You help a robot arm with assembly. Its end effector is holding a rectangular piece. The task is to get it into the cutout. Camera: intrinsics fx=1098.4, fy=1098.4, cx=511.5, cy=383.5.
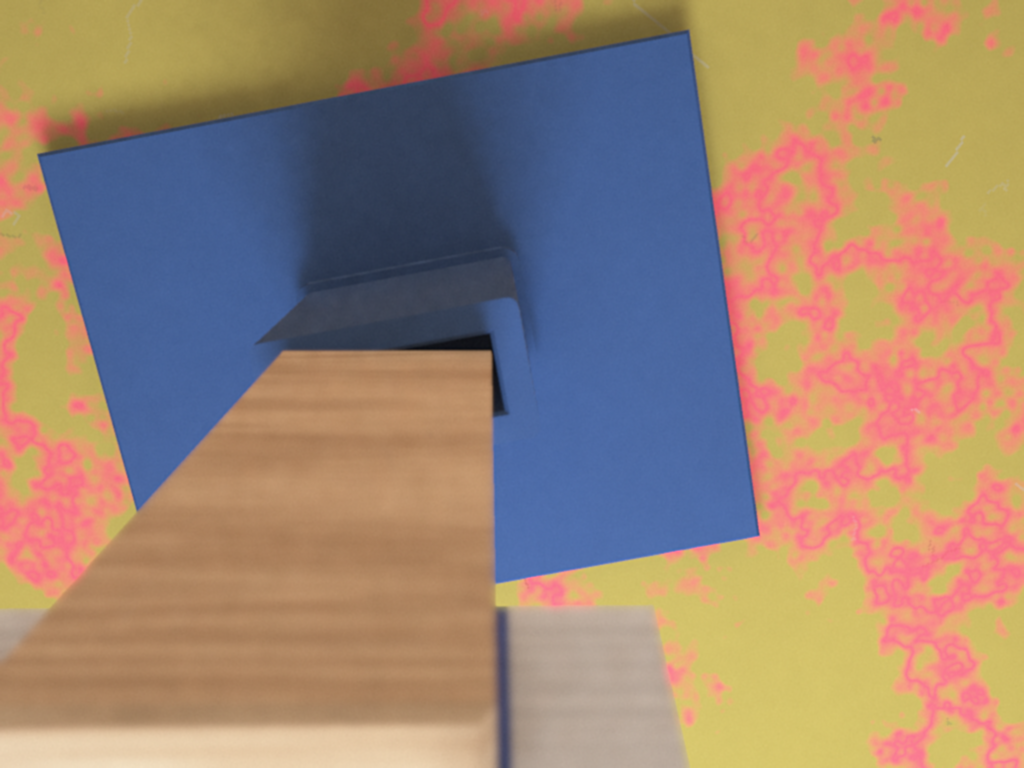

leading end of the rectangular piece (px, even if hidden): x=388, y=388
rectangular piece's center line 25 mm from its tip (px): x=375, y=424
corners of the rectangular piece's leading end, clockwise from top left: x=291, y=356, x=484, y=356, x=484, y=419, x=294, y=419
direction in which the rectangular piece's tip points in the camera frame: [-0.02, -0.23, 0.97]
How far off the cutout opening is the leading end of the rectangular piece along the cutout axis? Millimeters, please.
Unclear when looking along the axis: roughly 0 to 6 mm. A look from the side would settle it.
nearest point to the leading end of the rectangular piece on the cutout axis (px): x=396, y=391
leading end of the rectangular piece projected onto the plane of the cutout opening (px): x=389, y=387
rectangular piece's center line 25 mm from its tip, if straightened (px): x=375, y=424
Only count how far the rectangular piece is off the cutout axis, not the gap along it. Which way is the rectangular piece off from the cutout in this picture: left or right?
left
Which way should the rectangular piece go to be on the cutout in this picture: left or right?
right
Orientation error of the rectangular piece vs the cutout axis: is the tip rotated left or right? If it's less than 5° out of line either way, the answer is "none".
none
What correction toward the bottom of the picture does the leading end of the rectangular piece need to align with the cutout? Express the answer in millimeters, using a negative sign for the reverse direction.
1
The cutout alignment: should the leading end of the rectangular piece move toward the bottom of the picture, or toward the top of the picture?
down
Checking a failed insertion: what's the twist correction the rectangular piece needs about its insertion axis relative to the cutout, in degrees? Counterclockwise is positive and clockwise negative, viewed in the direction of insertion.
11°
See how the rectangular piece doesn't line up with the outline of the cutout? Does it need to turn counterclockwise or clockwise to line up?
counterclockwise
